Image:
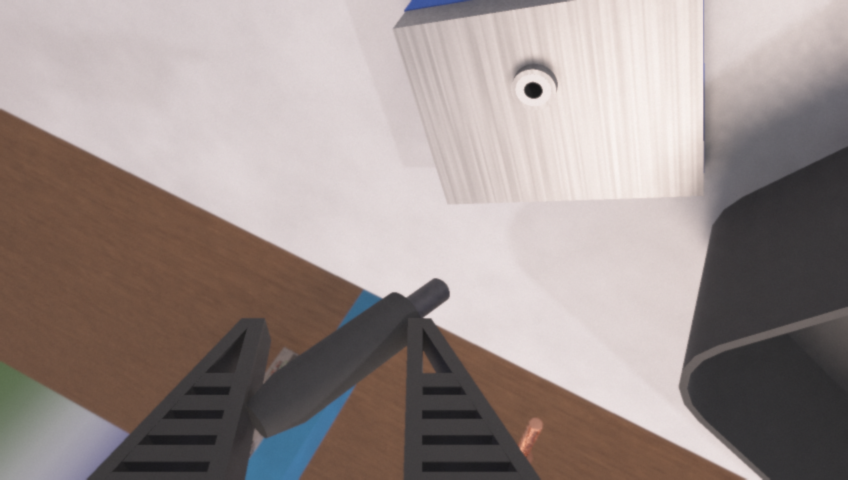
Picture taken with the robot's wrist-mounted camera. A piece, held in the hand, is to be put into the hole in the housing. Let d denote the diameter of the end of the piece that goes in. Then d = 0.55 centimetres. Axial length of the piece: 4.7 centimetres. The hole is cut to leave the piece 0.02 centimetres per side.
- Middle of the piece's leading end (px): (443, 287)
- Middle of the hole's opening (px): (533, 90)
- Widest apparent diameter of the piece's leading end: 18 px
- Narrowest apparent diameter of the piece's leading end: 9 px
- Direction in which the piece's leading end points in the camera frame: [0.71, -0.47, 0.52]
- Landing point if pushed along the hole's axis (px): (521, 81)
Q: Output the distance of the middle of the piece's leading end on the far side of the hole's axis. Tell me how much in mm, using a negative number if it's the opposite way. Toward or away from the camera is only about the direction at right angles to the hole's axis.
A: -1.7
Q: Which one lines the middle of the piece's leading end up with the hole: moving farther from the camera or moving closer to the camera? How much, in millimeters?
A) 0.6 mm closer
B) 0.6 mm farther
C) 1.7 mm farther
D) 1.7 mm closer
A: C
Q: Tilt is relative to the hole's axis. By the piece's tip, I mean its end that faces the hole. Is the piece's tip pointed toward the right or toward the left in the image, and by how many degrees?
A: Toward the right, 28°
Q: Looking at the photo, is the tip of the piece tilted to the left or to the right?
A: To the right.
